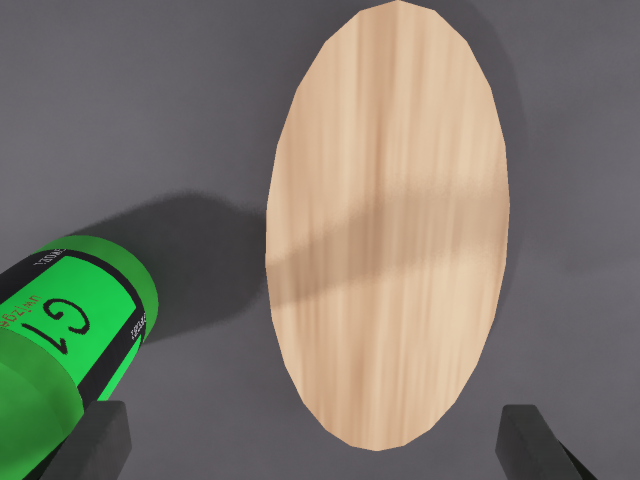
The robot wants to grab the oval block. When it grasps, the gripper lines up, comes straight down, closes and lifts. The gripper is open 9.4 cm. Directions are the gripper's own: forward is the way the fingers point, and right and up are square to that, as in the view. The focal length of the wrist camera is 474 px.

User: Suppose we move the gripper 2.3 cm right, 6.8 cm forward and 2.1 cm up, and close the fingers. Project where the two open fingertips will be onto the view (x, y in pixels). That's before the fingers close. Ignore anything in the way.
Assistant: [253, 250] and [503, 253]

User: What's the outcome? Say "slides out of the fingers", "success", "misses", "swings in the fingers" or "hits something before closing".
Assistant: success

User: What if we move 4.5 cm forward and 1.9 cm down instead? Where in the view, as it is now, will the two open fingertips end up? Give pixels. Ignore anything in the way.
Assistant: [183, 379] and [446, 381]
